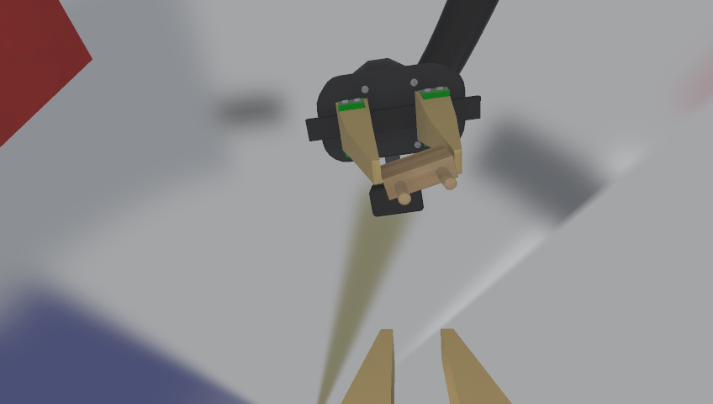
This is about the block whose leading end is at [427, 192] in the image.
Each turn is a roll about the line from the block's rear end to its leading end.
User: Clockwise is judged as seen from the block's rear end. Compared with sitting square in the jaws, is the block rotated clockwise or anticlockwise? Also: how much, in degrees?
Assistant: 12° clockwise
